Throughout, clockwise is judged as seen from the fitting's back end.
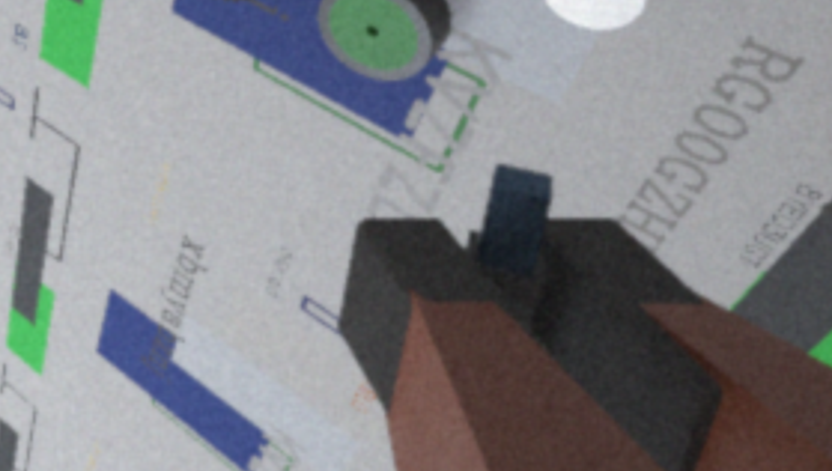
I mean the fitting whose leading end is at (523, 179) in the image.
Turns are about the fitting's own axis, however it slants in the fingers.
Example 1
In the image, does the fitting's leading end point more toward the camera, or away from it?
toward

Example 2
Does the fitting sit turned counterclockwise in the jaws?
yes
